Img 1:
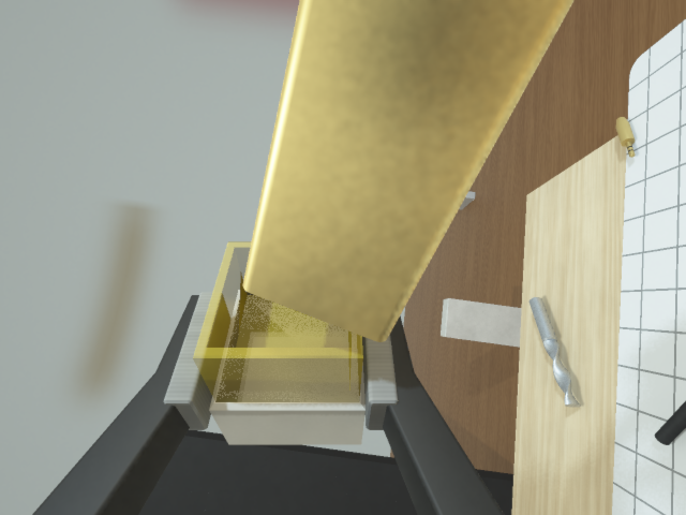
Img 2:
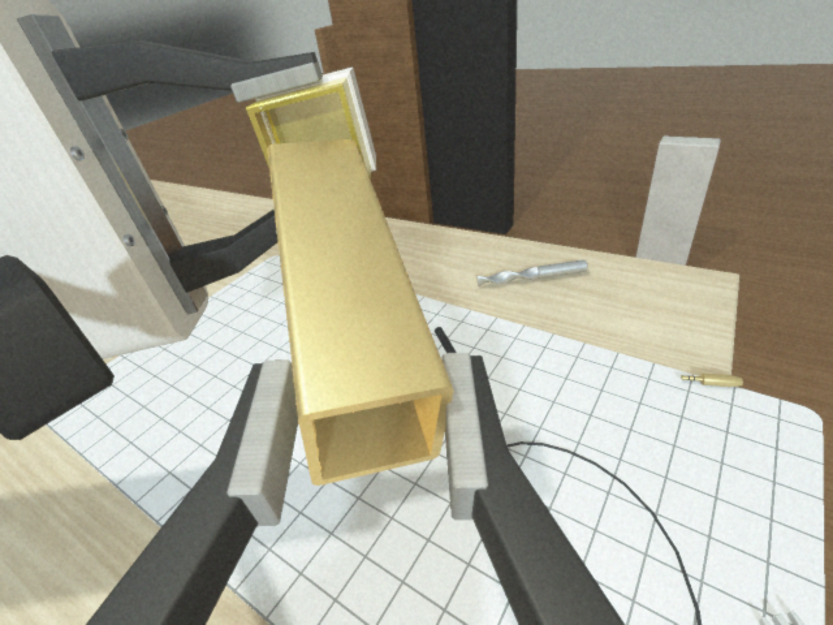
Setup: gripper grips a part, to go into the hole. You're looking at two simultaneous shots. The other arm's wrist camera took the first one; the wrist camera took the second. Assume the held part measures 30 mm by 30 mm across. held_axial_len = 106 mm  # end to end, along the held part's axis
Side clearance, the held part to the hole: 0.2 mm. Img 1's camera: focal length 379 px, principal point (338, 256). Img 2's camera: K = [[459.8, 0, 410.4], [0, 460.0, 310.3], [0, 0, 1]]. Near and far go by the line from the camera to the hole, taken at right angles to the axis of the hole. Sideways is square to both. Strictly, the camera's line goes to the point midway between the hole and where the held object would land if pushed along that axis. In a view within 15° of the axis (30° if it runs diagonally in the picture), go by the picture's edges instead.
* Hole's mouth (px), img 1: (286, 291)
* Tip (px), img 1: (330, 272)
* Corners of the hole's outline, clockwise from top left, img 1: (234, 247), (348, 247), (351, 347), (206, 347)
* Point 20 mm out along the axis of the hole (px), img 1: (276, 226)
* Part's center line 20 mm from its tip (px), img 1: (359, 195)
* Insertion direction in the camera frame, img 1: [0.00, 0.71, 0.71]
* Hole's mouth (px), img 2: (310, 146)
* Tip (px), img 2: (316, 181)
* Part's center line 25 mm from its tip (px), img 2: (325, 220)
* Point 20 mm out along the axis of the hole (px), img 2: (302, 160)
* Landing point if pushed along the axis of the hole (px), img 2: (318, 176)
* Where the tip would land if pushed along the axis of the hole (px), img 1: (330, 293)
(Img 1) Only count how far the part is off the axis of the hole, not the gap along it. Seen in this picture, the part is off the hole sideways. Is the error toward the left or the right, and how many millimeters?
Toward the right, 10.5 mm
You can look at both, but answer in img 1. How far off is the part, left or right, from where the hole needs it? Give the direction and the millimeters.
10.5 mm right
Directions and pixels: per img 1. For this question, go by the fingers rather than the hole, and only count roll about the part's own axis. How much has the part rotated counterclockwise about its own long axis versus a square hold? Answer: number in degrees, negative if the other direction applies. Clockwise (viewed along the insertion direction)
-6
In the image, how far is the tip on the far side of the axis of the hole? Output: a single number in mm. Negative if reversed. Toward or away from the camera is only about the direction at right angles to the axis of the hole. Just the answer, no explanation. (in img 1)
-2.0
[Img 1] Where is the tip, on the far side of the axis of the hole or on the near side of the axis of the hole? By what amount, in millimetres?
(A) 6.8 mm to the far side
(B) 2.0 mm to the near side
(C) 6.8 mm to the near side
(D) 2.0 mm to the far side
B
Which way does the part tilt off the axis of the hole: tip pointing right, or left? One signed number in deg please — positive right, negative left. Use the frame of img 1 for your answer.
-18
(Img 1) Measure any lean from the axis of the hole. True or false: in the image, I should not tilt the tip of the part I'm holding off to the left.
True
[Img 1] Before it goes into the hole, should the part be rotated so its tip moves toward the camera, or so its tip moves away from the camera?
It should be rotated so its tip moves away from the camera.
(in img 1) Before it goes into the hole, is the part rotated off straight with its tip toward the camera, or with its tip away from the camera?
It's rotated with its tip toward the camera.
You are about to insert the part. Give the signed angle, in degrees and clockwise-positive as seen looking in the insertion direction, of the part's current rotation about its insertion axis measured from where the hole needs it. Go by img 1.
+14°
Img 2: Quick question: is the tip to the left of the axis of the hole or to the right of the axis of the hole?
Right
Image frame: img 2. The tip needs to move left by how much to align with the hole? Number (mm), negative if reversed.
7.0
